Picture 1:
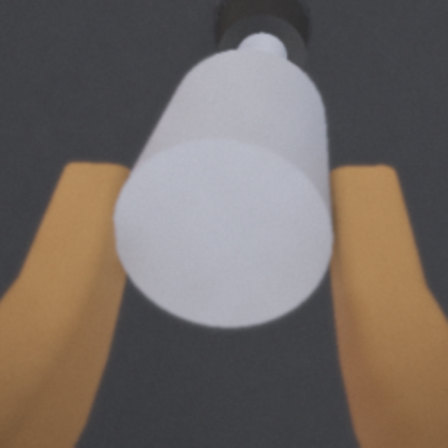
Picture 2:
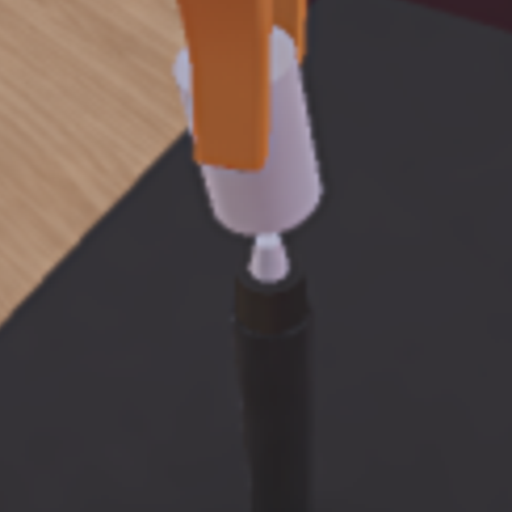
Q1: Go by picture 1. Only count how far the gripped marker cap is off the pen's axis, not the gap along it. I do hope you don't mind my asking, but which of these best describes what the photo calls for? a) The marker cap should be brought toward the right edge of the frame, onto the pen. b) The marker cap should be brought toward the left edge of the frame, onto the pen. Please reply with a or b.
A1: a

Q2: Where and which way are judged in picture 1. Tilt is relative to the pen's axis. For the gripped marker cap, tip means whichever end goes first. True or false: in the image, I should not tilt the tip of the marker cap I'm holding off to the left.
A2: False

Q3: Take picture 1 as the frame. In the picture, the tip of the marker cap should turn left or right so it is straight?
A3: left

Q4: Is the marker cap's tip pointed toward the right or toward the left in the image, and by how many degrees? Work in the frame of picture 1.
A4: Toward the right, 3°

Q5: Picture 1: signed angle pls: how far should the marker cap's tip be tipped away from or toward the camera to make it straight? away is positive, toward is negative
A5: -8°

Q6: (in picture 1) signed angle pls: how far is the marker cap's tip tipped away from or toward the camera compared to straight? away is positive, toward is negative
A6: +8°
